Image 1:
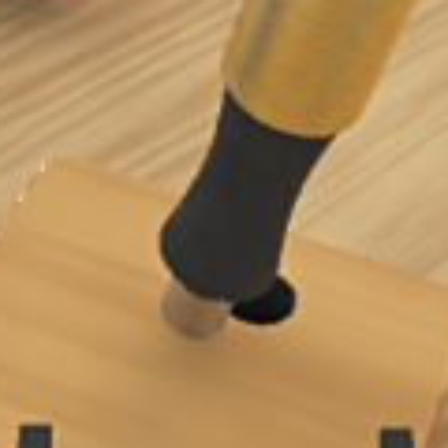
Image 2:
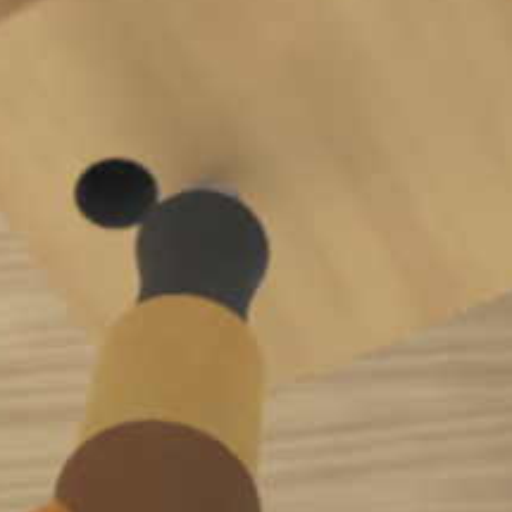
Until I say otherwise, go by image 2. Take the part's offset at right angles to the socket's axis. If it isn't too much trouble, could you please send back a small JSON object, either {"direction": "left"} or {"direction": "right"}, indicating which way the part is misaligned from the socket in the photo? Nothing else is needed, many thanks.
{"direction": "right"}

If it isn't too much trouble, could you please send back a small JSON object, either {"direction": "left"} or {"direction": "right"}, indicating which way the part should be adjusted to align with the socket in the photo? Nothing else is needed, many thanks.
{"direction": "left"}

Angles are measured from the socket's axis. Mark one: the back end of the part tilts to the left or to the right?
left

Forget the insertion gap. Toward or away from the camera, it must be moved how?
Toward the camera

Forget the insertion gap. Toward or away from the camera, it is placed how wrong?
Too far away from the camera

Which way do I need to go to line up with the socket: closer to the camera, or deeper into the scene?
Closer to the camera.

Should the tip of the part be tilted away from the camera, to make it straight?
No
